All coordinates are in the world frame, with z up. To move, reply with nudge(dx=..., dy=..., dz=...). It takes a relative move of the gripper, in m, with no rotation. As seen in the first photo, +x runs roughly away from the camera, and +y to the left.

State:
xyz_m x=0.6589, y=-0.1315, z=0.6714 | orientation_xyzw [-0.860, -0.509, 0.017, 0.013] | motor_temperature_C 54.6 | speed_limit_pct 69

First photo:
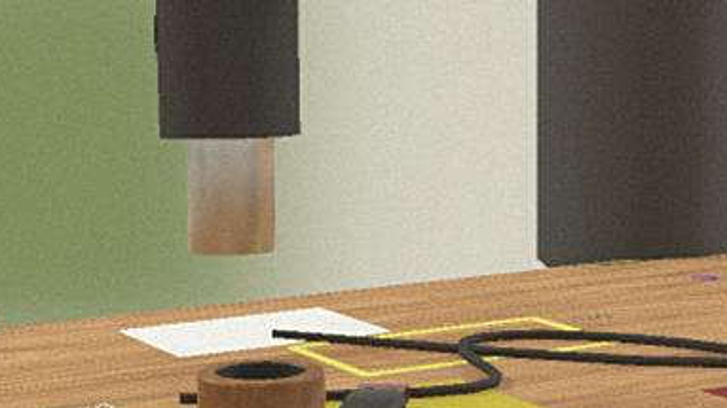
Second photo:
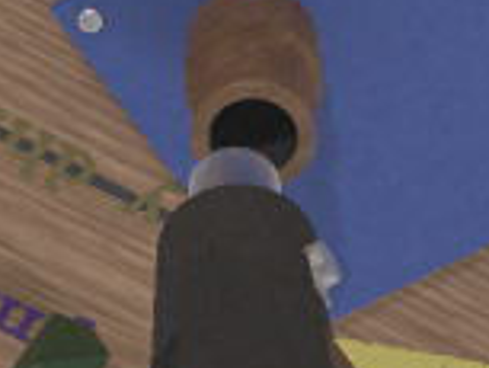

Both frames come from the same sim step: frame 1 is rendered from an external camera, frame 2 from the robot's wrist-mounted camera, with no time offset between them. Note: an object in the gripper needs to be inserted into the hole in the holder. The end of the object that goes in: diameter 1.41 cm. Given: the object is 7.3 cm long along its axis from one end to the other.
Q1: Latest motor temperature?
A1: 54.6 C
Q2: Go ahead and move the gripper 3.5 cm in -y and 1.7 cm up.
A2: nudge(dx=0.0000, dy=-0.0350, dz=0.0170)
